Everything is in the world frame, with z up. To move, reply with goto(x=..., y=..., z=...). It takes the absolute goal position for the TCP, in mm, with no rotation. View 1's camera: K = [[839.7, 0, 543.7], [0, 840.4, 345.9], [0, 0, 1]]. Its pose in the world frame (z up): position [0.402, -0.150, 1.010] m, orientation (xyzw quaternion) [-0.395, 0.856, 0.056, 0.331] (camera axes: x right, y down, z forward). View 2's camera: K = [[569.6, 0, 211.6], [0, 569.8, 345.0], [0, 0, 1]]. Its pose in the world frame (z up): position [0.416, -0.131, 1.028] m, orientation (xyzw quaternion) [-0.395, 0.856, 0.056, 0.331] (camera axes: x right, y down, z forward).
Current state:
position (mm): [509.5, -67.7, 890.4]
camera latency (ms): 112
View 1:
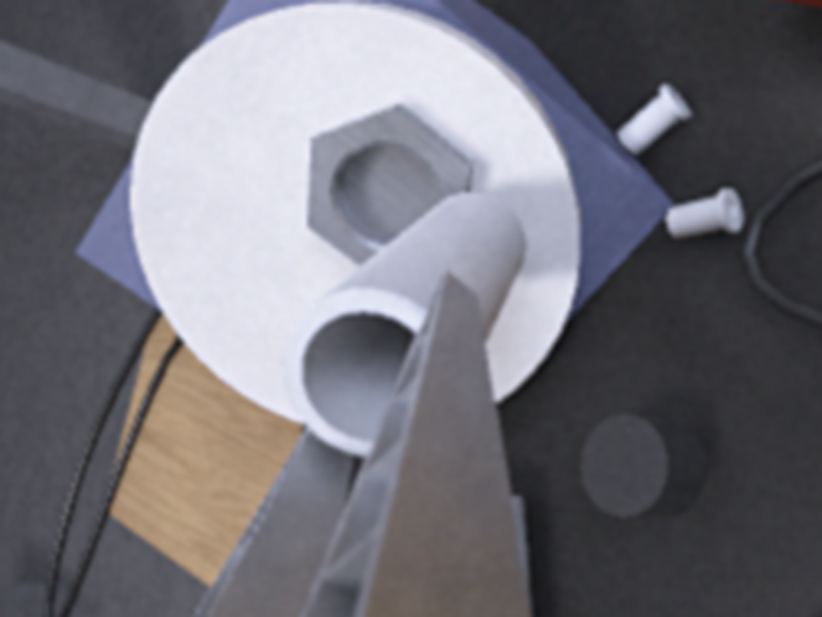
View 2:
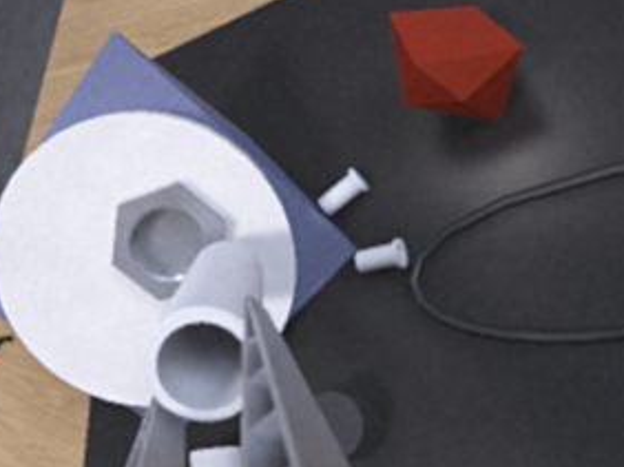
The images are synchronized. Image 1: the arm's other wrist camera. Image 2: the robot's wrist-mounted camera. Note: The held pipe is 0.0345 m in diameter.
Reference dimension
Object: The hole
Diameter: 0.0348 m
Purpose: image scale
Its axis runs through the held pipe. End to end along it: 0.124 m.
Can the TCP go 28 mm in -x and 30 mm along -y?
goto(x=481.5, y=-97.7, z=890.4)

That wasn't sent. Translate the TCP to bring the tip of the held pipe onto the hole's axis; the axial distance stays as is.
goto(x=529.5, y=-58.2, z=914.1)

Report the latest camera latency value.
112 ms
